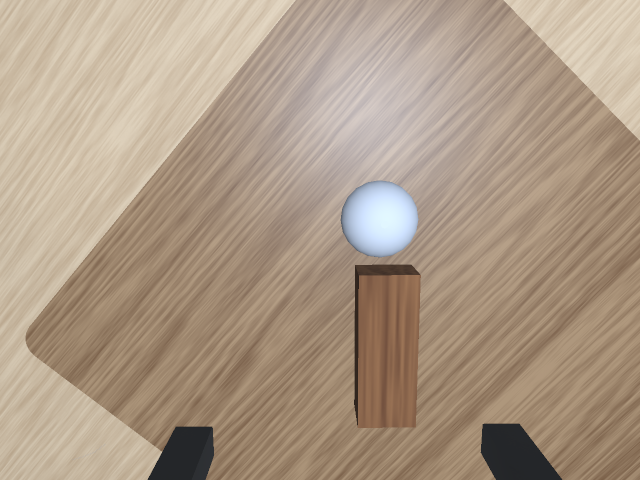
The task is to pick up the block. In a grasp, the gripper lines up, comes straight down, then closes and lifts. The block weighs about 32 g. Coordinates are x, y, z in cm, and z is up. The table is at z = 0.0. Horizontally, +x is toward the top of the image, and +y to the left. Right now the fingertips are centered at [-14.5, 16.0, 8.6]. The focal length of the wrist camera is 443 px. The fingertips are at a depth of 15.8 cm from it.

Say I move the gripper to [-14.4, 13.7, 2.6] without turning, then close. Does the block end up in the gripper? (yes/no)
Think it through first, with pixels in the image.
Open fingertips: [289, 361] and [483, 359]
Their height above the table: 2.6 cm
Way in: clear.
Between the pads: nothing. They close 0.4 cm short of it.
Answer: no
